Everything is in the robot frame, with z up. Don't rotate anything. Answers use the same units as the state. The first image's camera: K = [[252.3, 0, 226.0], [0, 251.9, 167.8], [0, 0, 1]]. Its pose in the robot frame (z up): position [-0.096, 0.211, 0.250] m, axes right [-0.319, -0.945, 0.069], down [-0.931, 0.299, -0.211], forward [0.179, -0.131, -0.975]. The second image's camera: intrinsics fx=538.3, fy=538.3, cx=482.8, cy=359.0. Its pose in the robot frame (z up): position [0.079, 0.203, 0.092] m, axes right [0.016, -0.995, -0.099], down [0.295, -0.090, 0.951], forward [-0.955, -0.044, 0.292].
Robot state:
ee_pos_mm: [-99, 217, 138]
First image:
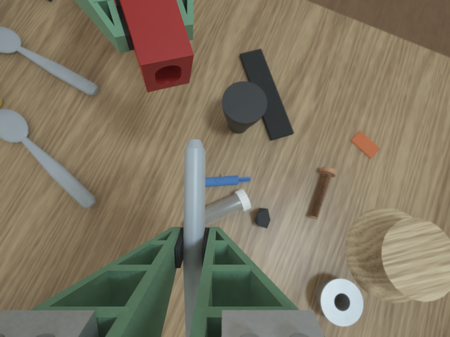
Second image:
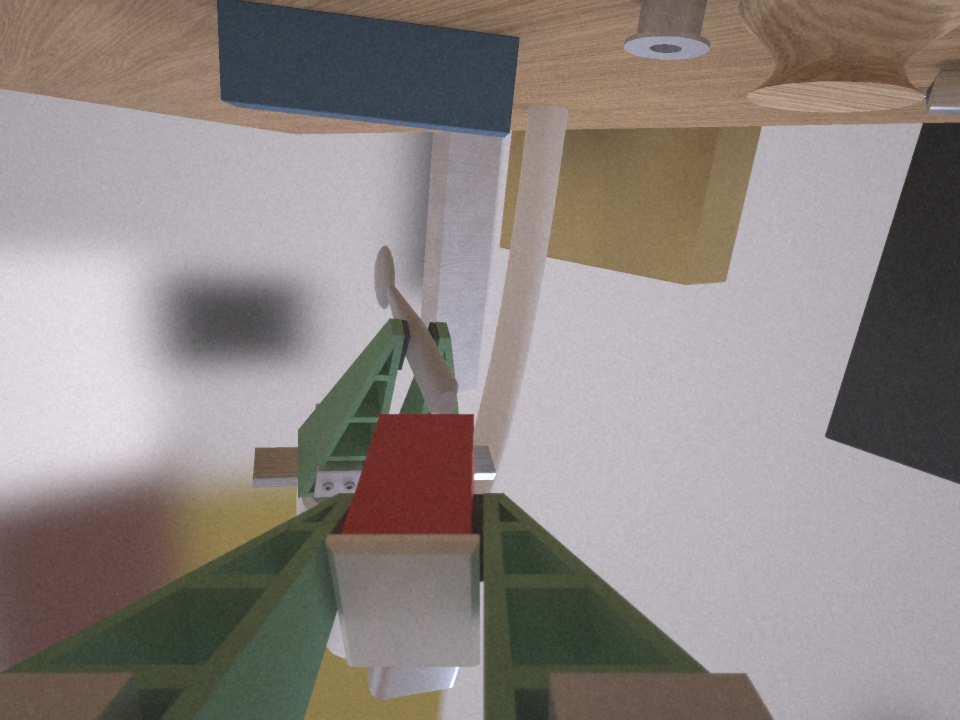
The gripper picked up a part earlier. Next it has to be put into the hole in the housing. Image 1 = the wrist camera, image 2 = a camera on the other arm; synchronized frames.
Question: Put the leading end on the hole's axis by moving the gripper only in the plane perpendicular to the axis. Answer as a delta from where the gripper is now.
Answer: [0, 2, -3]
